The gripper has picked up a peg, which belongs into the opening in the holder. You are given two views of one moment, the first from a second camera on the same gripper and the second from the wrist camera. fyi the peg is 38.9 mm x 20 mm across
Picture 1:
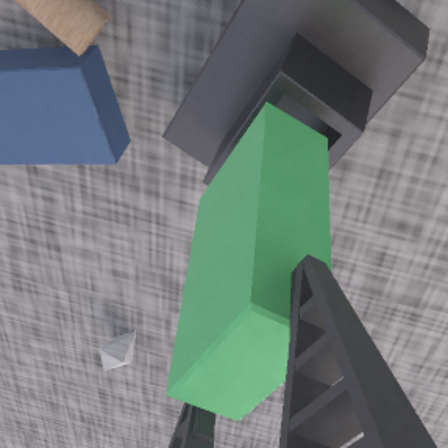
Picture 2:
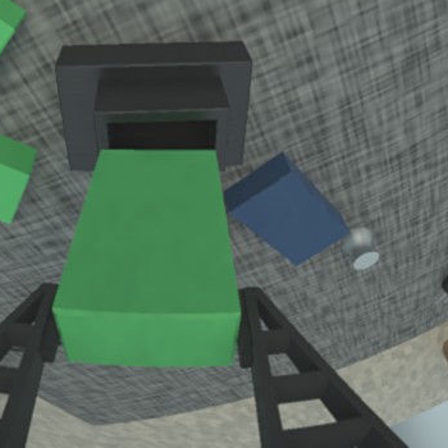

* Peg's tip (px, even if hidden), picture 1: [260, 168]
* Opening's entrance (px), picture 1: [277, 159]
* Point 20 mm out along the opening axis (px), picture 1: [263, 199]
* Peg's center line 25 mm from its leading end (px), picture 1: [256, 225]
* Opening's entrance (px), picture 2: [162, 144]
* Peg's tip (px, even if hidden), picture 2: [158, 173]
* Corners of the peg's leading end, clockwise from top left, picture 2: [104, 150], [212, 151], [210, 194], [108, 193]
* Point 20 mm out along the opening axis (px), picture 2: [165, 180]
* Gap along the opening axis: 11.1 mm
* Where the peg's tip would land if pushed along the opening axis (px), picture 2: [157, 154]
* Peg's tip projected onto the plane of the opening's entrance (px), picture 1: [268, 147]
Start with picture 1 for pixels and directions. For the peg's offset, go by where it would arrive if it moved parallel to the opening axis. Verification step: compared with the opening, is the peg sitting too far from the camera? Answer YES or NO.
NO
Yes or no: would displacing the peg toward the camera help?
No
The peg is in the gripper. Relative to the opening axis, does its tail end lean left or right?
Right
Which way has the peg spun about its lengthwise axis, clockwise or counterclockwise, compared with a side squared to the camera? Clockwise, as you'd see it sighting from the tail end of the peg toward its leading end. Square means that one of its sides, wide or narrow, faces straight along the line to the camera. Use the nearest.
Clockwise
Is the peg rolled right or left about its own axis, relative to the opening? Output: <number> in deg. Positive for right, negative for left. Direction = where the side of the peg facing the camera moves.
0
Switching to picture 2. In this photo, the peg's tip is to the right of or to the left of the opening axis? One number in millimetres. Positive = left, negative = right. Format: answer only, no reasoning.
2.1
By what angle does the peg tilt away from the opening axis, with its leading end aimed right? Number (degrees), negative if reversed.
4
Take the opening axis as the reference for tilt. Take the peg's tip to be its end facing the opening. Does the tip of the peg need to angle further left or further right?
Further left
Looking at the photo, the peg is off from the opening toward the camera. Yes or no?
No
